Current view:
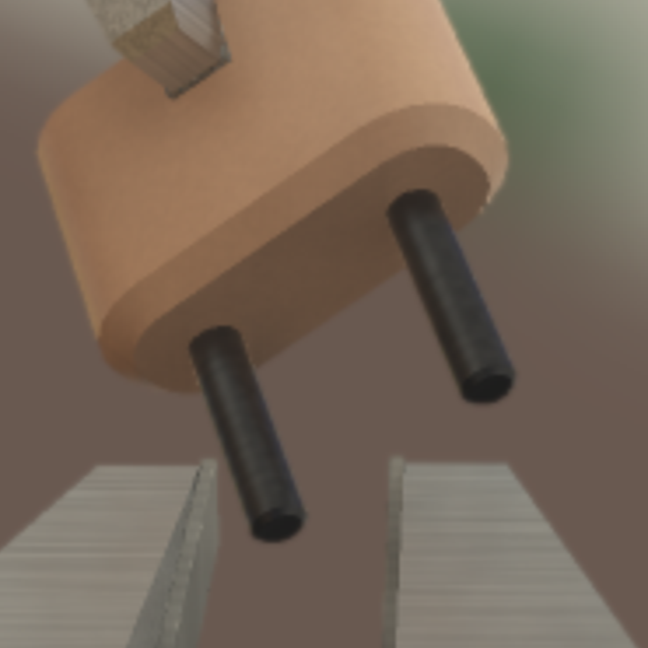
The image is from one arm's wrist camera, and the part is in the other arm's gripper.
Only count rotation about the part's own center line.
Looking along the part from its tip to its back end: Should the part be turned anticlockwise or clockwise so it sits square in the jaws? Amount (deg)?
1.9° anticlockwise
